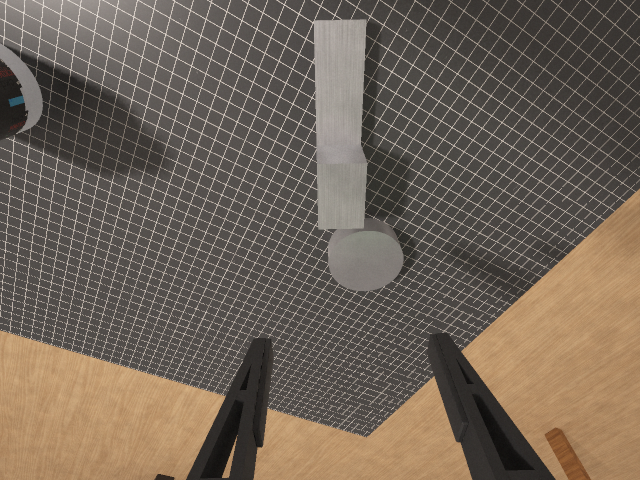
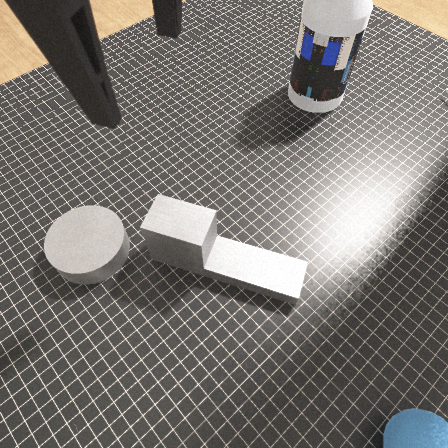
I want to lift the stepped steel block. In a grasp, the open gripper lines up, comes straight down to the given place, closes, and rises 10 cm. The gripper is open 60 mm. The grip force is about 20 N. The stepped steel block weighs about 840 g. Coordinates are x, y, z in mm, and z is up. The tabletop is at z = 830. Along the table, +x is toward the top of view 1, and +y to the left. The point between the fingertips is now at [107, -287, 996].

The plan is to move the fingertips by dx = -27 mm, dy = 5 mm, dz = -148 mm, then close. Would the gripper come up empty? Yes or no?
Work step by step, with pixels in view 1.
Open fingertips: [287, 220] and [364, 218]
Their height above the table: 18 mm
Way in: clear.
Between the pads: nothing. They close 5 mm to the side of it.
Answer: Yes

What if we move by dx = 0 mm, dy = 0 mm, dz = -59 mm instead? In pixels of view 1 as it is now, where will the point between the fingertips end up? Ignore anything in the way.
[340, 257]

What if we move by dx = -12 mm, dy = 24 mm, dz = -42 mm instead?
[293, 296]

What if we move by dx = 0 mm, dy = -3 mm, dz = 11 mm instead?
[362, 369]
